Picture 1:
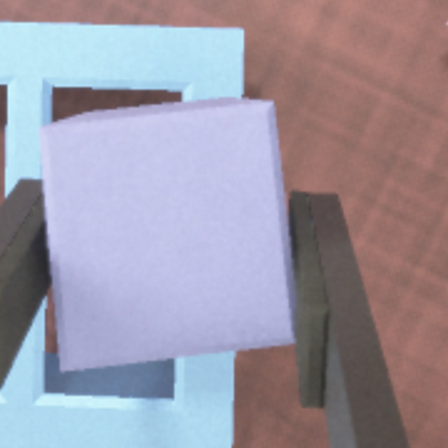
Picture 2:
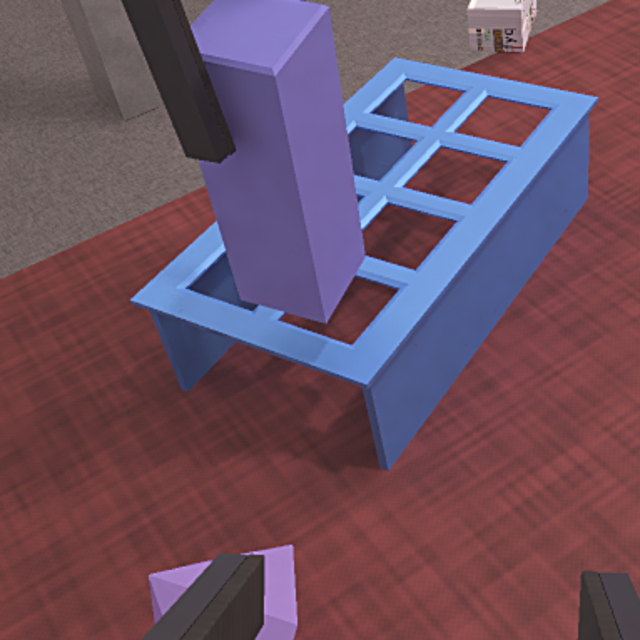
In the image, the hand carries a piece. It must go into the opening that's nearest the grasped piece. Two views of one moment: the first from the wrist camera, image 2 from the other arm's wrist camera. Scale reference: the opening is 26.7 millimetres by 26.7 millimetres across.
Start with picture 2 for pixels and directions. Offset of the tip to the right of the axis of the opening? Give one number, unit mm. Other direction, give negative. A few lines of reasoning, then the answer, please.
Tip at (304, 280), opening at (338, 301)
Gap along the axis ≈ 17.3 mm
Pushed straight in, it lands at (316, 325)
Its miss has a component of 27.5 px left
Scale that way ≈ 3.42 px/mm
Offset = 27.5 / 3.42 = 8.0 mm
Answer: -8.0

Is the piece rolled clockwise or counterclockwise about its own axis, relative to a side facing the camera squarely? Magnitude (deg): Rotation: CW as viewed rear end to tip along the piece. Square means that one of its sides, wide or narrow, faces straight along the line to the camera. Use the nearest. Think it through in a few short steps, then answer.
Across its tip, its midline runs from (266, 270) to (343, 291)
Square to the camera, that would run from (261, 289) to (346, 271)
So it's rolled about 35° clockwise
Answer: clockwise, 35°

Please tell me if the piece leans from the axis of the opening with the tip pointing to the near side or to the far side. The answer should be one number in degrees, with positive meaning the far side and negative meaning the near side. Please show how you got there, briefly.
Tip at (304, 280)
50 mm back along its center line: (273, 138)
If it were straight, that would be at (264, 124)
The difference has a component of 14.0 px to the near side
At about 2.17 px/mm, that's 14.0 / 2.17 = 6.5 mm
Its rear end leans asin(6.5 / 50) = 7° that way, so its tip points to the far side
Answer: 7

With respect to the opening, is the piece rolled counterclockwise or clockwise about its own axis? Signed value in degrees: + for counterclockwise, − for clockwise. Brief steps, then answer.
Across its tip, its midline runs from (266, 270) to (343, 291)
Matched to the opening, that would run from (269, 266) to (340, 295)
So it's rolled about 8° counterclockwise
Answer: 8

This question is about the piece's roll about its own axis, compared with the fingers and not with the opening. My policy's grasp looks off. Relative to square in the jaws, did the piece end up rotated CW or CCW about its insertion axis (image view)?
CCW

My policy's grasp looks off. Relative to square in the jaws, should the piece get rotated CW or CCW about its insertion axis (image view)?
CW

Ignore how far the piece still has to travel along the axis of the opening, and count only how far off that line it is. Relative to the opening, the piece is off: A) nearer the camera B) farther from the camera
A

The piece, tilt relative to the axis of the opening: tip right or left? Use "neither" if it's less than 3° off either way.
neither

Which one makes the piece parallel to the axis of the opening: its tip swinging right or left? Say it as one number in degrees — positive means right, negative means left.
1
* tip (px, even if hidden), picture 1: (165, 174)
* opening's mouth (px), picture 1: (114, 155)
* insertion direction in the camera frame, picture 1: [0.04, 0.00, 1.00]
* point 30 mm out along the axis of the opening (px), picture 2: (320, 220)
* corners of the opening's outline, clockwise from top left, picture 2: (326, 263), (400, 286), (351, 343), (276, 317)
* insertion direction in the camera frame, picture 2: [0.10, 0.70, 0.71]
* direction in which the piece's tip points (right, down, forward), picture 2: [0.04, 0.62, 0.79]
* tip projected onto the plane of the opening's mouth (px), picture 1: (171, 158)

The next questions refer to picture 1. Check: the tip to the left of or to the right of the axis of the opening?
right

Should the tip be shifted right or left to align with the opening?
left

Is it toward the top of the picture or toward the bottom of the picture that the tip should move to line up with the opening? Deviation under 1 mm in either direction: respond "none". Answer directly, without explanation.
none
